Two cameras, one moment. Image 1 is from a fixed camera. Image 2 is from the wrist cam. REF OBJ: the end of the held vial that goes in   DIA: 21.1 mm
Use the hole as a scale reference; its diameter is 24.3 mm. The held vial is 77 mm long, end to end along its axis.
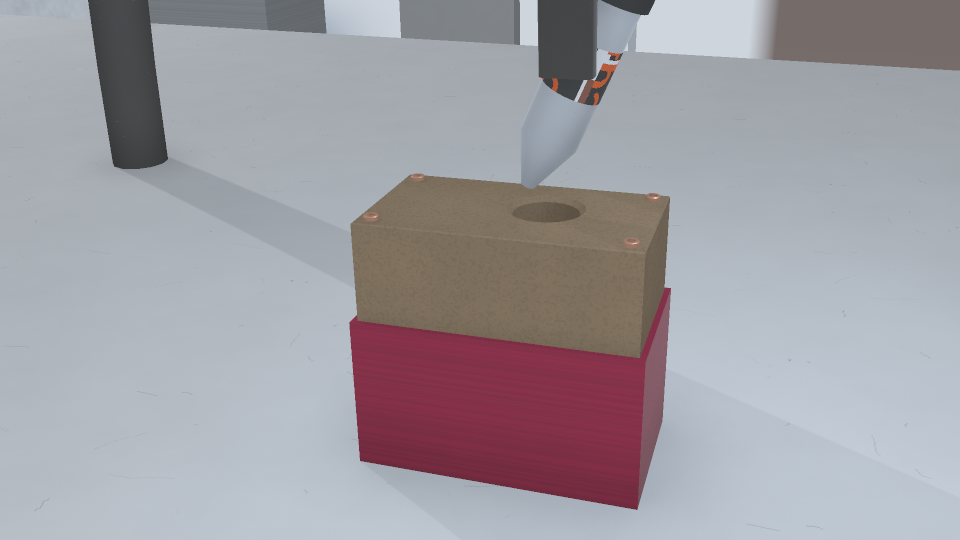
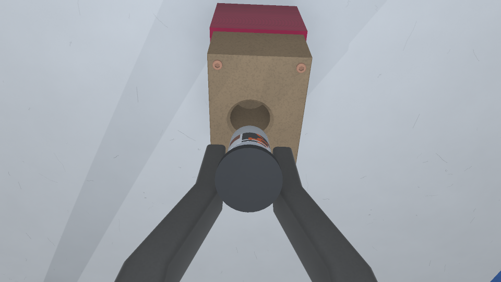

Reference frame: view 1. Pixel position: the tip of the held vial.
(527,184)
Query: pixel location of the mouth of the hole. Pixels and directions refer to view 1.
(546,208)
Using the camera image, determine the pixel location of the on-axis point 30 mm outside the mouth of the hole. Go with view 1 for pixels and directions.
(547,126)
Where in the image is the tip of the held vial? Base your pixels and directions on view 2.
(249,137)
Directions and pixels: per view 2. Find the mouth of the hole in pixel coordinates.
(250,120)
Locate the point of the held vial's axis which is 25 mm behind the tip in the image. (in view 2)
(249,147)
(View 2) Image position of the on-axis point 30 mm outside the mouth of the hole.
(250,150)
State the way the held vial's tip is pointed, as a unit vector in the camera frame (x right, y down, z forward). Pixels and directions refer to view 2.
[0.00, -0.22, 0.98]
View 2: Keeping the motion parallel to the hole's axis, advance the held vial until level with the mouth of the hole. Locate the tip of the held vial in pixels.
(249,129)
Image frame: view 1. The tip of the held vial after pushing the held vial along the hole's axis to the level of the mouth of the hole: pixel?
(527,206)
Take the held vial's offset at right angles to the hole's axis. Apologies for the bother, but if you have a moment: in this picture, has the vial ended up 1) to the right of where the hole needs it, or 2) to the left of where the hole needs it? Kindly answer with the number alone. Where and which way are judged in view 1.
2
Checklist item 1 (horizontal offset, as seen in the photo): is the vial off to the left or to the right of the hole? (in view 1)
Left
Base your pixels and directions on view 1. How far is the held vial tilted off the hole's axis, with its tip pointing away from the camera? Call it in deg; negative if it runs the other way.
5
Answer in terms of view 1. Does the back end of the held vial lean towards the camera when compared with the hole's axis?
yes
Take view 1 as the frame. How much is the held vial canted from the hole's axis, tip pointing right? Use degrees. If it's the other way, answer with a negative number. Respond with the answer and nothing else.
-23
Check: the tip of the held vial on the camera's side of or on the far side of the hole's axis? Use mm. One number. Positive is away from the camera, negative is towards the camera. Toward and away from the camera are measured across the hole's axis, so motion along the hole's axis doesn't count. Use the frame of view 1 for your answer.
1.8
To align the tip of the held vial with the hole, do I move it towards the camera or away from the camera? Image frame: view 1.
towards
